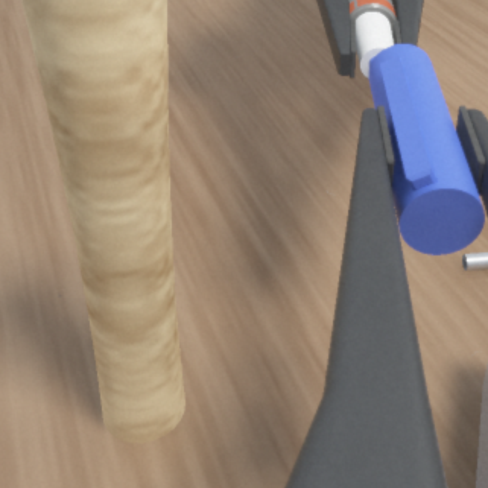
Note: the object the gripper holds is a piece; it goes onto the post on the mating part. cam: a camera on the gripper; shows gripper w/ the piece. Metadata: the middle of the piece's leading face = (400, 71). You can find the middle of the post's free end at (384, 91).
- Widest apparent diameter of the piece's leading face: 64 px
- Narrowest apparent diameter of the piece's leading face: 55 px
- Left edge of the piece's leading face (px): (369, 79)
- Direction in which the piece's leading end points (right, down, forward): [-0.04, -0.52, 0.85]
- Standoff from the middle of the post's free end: 1.6 mm
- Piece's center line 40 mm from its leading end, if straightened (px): (435, 211)
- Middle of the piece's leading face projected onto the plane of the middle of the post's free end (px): (399, 67)
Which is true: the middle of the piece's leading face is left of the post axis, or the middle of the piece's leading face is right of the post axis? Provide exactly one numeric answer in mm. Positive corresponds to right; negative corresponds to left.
+3.6
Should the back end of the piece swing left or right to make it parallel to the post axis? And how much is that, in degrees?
Left, 1 degree
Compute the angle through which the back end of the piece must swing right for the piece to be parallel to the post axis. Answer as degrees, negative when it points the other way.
-1
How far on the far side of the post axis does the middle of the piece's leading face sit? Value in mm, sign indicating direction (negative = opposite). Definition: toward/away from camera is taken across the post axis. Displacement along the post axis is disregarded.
-4.2
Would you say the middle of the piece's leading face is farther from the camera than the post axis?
No
